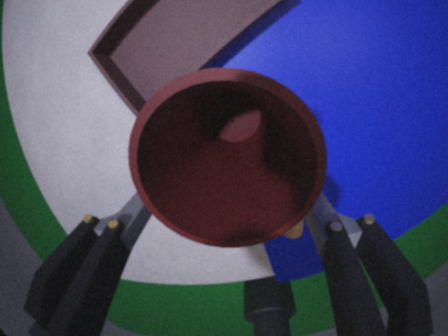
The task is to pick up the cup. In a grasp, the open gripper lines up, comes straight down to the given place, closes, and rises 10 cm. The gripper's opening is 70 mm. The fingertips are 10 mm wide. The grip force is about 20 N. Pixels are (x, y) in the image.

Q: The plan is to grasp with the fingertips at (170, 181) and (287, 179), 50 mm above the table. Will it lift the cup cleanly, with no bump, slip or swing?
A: No.
